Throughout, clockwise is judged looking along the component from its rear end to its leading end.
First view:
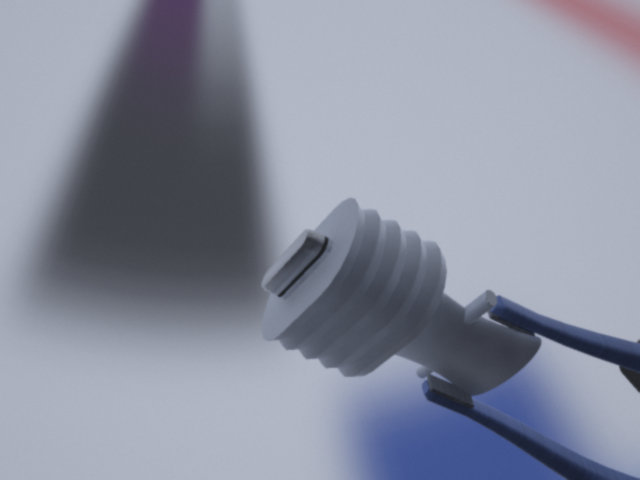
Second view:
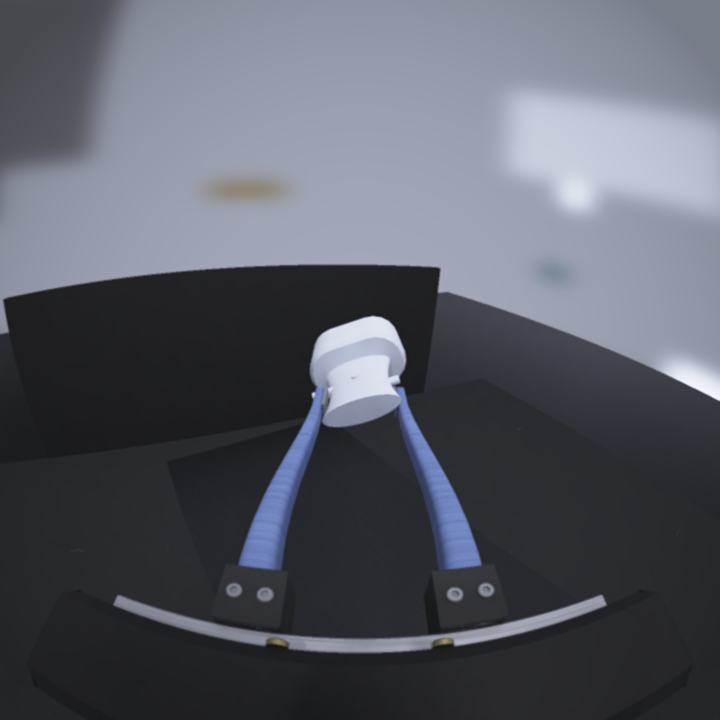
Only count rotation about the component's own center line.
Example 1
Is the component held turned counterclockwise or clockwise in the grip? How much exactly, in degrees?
19 degrees counterclockwise
